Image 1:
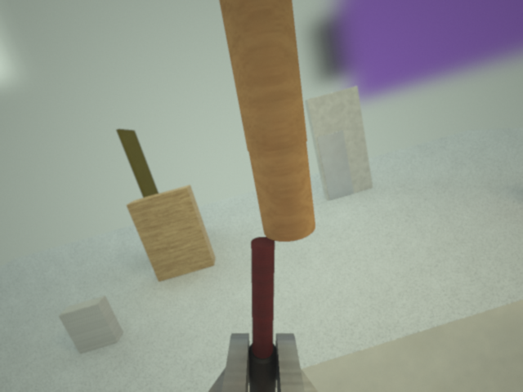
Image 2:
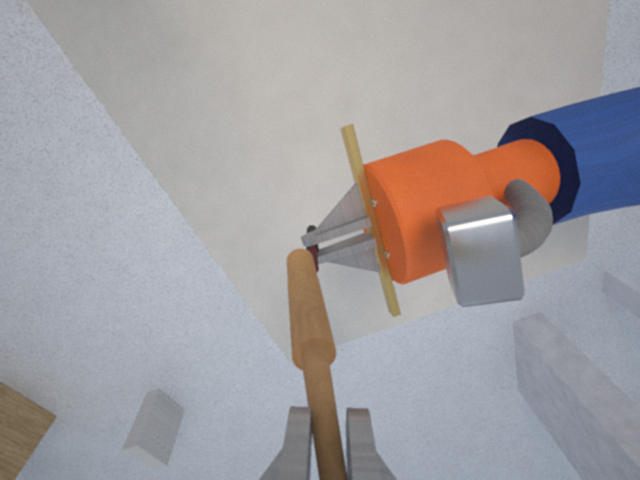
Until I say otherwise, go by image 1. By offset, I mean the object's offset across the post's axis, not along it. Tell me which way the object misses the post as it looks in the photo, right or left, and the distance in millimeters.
Right, 6.6 millimeters
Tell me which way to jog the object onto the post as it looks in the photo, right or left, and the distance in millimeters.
Left, 6.6 millimeters
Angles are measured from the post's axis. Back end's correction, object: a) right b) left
a
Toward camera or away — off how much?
5.4 mm away from the camera.
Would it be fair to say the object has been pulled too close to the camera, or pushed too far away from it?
pushed
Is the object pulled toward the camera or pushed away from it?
pushed
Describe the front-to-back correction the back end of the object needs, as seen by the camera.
Leaning away from the camera
